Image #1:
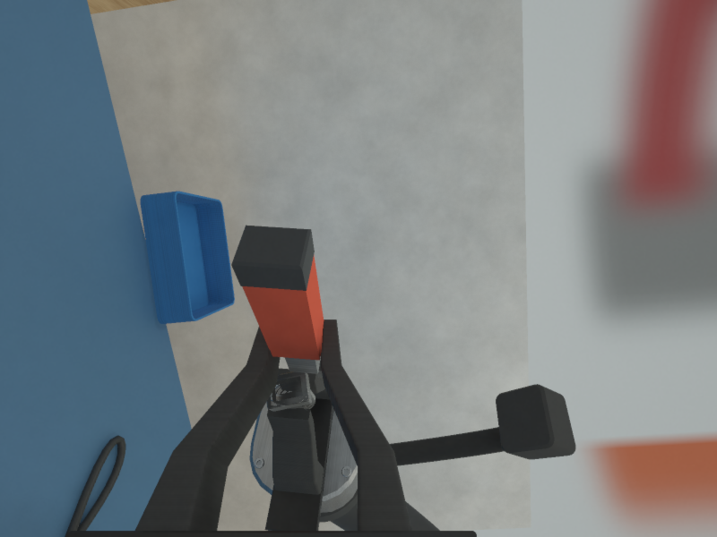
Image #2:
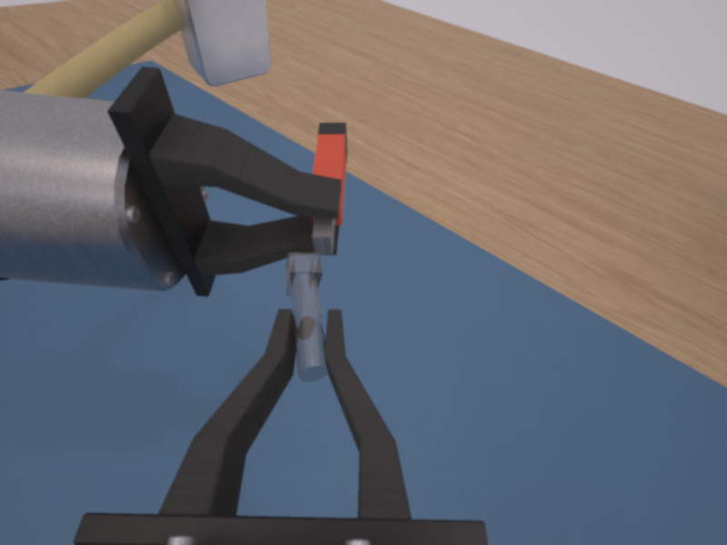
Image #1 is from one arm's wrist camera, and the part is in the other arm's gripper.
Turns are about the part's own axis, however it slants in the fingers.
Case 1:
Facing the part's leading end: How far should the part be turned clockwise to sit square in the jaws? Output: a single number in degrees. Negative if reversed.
+17
